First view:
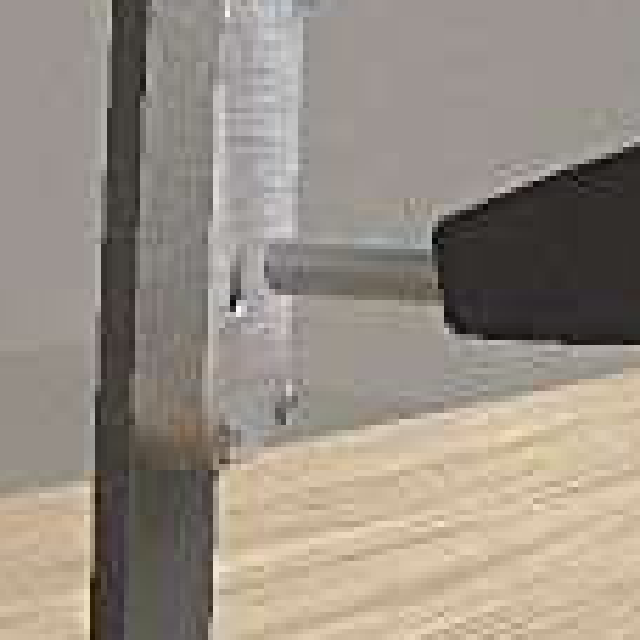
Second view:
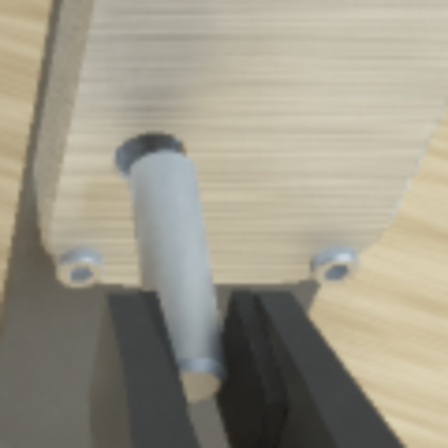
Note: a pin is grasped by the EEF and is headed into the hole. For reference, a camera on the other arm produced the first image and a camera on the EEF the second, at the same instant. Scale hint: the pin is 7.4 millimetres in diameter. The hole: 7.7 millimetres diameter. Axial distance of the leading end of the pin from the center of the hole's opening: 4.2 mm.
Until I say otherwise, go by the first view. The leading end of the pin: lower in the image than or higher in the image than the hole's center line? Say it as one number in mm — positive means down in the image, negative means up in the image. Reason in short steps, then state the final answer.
Tip at (270, 264), hole at (238, 285)
Gap along the axis ≈ 4.2 mm
Pushed straight in, it lands at (239, 262)
Its miss has a component of 23.1 px up in the image
Scale that way ≈ 7.76 px/mm
Offset = 23.1 / 7.76 = 3.0 mm
So: -3.0

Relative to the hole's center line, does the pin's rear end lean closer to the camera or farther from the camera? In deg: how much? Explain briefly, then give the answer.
If it were straight, the pin would be seen about 77° from end-on
It's seen about 74° from end-on
Its rear end leans 77 - 74 = 3° closer to the camera, so its tip points farther from the camera
So: closer, 3 deg
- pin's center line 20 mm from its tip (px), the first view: (423, 273)
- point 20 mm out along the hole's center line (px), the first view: (390, 295)
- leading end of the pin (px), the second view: (160, 168)
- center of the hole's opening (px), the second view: (148, 158)
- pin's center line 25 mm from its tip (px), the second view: (186, 350)
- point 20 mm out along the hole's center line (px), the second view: (174, 296)
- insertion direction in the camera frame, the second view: [-0.02, -0.81, 0.58]
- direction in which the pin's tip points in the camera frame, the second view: [0.02, -0.81, 0.59]
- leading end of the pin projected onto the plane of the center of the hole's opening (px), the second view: (155, 140)

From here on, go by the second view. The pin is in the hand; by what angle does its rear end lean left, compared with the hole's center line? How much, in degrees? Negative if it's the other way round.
+2

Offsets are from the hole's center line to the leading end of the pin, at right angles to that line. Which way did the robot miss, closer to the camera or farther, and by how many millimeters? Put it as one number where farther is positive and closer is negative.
-2.8 mm

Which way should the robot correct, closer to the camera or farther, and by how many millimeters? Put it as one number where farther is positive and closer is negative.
+2.8 mm
